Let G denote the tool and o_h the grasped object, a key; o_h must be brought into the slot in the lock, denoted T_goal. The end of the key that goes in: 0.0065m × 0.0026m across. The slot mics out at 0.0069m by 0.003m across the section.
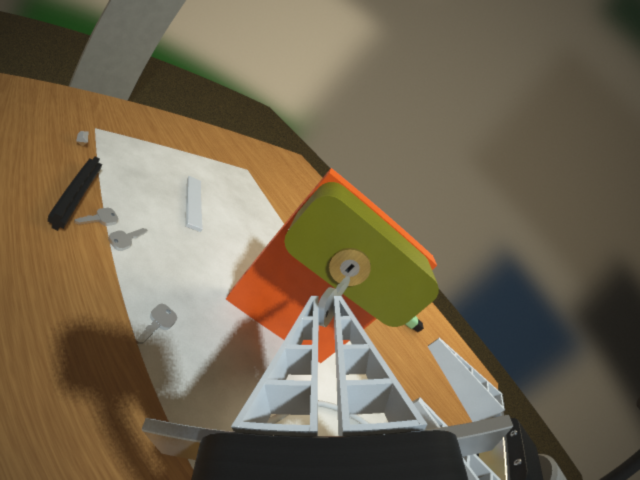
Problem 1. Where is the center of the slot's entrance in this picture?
x=349, y=268

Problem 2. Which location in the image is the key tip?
x=348, y=277

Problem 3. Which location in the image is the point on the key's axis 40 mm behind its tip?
x=322, y=314

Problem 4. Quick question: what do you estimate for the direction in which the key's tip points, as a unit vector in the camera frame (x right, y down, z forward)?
[0.40, -0.37, 0.84]

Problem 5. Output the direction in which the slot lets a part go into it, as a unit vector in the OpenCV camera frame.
[0.11, -0.41, 0.91]

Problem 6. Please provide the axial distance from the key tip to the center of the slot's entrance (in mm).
10.6 mm

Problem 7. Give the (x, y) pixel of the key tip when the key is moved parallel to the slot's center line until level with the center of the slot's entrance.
x=348, y=269

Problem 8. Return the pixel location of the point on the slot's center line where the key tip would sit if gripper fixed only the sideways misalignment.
x=349, y=276

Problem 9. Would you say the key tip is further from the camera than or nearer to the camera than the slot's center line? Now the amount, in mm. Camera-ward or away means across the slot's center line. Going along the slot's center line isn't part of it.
further, 0.9 mm

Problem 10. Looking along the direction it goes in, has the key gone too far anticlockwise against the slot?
Yes

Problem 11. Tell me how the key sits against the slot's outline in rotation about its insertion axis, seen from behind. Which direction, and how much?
Counterclockwise, 39 degrees

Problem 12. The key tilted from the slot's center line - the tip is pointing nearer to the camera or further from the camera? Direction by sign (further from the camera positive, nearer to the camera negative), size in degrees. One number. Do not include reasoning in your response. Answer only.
0

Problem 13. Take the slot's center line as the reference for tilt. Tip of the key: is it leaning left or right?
Right.

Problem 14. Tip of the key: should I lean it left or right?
Left.
